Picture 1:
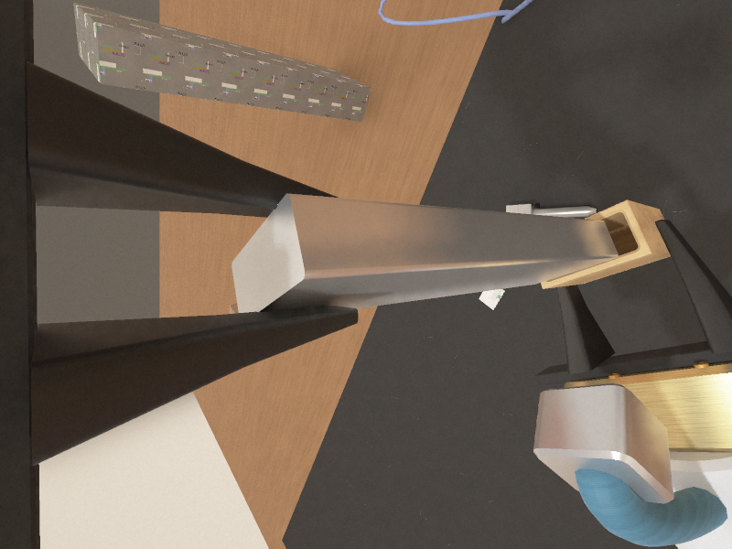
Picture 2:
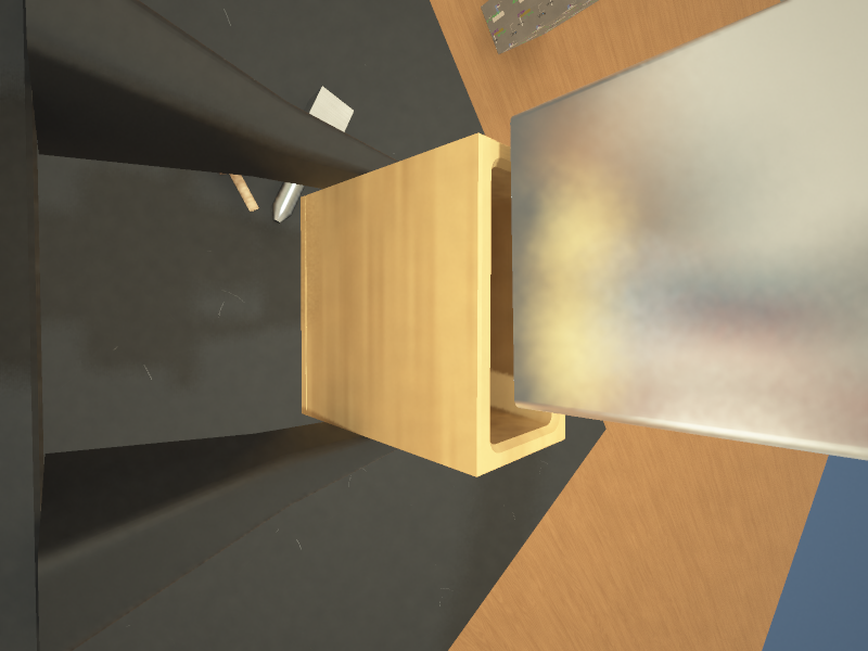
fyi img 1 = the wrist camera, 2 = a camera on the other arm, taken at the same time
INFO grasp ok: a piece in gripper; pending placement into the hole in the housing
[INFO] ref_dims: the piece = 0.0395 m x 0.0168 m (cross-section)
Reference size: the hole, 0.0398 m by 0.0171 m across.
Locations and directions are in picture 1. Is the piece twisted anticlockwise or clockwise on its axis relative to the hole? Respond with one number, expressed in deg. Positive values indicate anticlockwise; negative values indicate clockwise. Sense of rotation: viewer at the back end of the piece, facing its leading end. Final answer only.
-1

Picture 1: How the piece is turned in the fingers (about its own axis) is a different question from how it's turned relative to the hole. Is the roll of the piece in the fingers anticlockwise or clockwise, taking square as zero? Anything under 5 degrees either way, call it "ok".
anticlockwise

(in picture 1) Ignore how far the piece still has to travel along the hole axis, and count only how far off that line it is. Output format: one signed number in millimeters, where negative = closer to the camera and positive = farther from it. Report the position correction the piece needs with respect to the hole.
-5

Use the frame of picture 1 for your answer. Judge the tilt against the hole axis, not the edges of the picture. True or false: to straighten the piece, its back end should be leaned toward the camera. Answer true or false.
true

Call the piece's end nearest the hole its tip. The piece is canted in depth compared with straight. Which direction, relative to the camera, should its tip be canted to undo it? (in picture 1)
Away from the camera

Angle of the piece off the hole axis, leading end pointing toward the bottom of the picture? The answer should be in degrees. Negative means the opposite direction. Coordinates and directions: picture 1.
-1
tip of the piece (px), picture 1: (565, 254)
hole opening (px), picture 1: (581, 248)
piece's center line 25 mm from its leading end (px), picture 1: (536, 256)
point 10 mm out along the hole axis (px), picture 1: (571, 248)
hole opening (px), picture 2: (529, 306)
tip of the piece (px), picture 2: (546, 265)
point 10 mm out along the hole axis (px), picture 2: (591, 307)
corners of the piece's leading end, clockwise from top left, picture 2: (510, 112), (572, 147), (576, 394), (514, 409)
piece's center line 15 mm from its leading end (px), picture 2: (653, 252)
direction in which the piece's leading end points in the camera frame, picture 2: [-0.71, 0.02, 0.70]
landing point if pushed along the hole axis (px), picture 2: (527, 267)
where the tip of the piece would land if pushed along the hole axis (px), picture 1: (568, 254)

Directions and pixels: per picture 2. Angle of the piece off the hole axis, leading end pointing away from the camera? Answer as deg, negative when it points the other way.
0

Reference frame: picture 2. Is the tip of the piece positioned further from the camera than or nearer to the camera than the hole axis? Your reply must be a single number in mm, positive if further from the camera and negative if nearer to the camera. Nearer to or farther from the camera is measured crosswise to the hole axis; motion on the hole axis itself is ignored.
0
